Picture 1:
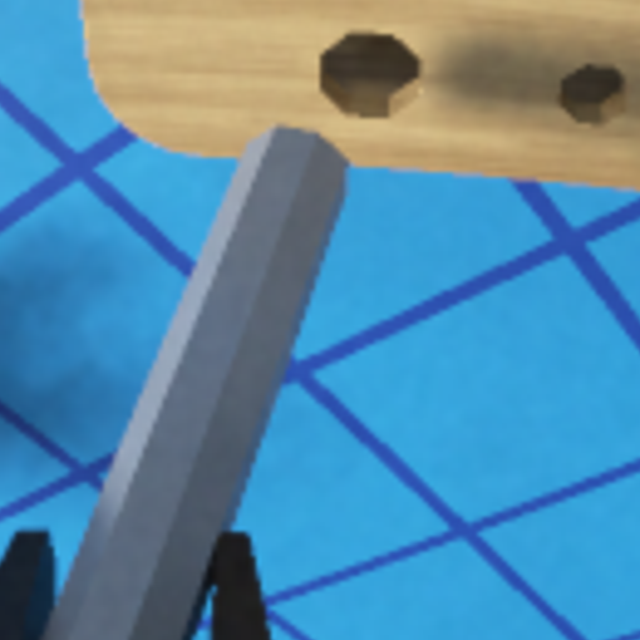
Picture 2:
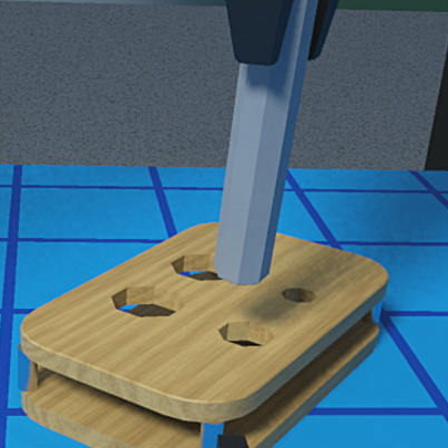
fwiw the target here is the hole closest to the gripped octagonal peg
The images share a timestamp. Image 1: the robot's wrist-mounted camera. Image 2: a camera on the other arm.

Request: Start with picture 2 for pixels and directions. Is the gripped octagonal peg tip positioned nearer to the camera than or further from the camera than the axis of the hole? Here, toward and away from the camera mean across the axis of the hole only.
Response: Nearer

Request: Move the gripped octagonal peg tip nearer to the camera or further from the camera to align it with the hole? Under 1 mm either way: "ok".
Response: Further

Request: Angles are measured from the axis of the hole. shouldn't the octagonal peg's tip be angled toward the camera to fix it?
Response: yes

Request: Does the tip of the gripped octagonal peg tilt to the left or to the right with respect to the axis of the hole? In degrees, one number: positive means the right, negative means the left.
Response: -2

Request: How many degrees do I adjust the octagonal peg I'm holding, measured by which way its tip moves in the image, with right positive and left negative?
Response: 2°
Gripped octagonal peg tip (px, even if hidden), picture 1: (299, 161)
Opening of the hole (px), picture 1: (370, 76)
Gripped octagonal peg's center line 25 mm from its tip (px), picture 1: (238, 321)
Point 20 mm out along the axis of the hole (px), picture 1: (361, 167)
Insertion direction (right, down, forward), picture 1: [0.12, -0.76, 0.64]
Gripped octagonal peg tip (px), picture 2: (240, 271)
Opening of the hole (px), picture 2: (246, 333)
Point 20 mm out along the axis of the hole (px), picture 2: (254, 259)
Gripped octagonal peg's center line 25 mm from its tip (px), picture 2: (255, 177)
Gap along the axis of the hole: 19.3 mm
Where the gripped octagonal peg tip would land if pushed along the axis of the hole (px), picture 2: (232, 344)
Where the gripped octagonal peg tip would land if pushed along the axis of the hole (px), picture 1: (313, 74)

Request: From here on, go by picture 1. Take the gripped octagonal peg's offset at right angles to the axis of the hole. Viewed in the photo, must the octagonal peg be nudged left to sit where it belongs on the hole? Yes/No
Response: No

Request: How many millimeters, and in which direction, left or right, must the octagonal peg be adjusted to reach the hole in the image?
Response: 7.3 mm, right
